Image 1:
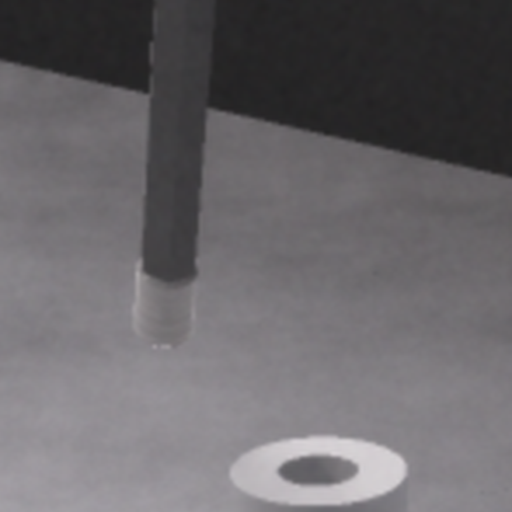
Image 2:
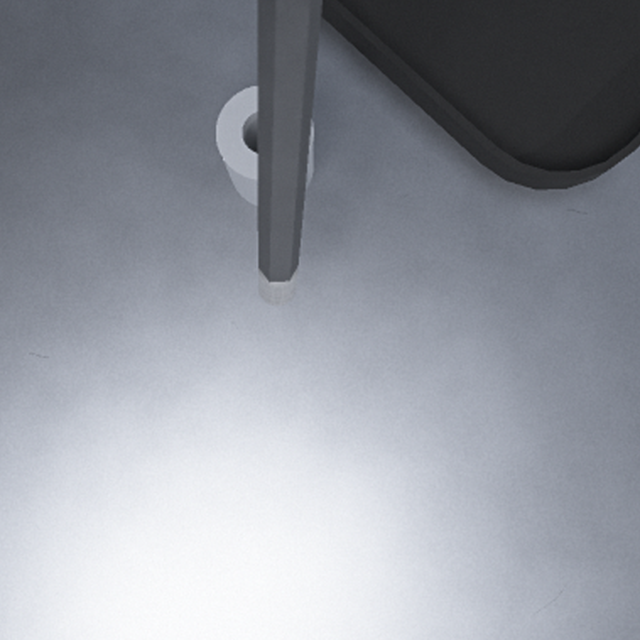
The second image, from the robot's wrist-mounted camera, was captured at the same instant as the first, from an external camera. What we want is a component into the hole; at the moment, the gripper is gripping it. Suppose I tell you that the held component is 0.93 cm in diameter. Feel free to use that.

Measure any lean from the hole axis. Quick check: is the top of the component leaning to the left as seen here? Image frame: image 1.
No.
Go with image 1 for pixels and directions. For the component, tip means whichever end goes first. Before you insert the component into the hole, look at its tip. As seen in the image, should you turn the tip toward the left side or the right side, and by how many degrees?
The right side, 6 degrees
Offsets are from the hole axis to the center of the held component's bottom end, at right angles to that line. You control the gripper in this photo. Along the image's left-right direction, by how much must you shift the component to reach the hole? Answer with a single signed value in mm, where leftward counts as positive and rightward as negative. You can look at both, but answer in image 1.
-22.3 mm
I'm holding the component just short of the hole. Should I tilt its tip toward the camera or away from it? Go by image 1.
Toward the camera.
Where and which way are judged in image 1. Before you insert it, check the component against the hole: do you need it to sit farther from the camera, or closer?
Closer
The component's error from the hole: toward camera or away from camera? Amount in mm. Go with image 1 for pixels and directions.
Away from camera, 35.5 mm.
